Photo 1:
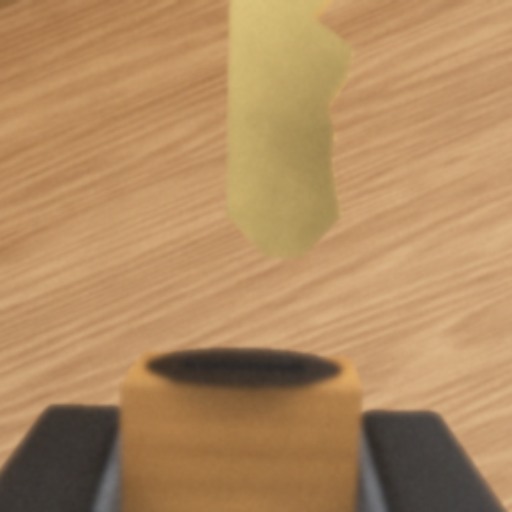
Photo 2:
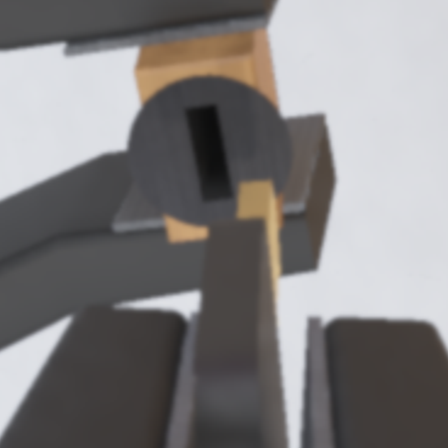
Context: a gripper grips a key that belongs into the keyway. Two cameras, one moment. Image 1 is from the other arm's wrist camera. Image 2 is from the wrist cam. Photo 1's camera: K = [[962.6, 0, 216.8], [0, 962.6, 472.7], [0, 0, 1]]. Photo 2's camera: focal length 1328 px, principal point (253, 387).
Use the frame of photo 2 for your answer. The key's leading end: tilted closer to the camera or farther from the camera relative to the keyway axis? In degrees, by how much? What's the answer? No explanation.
0 degrees
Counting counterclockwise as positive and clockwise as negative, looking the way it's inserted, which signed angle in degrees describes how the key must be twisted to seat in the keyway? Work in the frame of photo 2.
3°
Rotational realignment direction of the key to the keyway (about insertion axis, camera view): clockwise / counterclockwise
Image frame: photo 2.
counterclockwise
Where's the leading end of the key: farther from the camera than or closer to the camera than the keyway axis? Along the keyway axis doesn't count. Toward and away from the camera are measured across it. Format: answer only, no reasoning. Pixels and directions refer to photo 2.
Farther
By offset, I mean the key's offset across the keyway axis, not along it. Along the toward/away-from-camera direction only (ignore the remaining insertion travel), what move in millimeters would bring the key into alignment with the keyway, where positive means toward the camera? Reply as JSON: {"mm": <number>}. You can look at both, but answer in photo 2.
{"mm": 1.6}
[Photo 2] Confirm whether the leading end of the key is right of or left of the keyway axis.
Right
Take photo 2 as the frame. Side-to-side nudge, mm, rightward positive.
-4.9 mm
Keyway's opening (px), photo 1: (243, 366)
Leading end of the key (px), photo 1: (285, 256)
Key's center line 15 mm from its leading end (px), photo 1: (292, 40)
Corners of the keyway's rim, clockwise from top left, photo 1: (184, 361), (305, 364), (306, 372), (180, 368)
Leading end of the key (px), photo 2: (261, 213)
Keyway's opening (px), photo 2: (209, 153)
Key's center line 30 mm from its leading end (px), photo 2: (252, 416)
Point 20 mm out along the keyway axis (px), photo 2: (196, 261)
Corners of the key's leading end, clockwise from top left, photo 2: (244, 201), (274, 198), (277, 226), (248, 228)
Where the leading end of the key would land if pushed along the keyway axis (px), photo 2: (262, 175)
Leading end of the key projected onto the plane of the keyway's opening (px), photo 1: (281, 356)
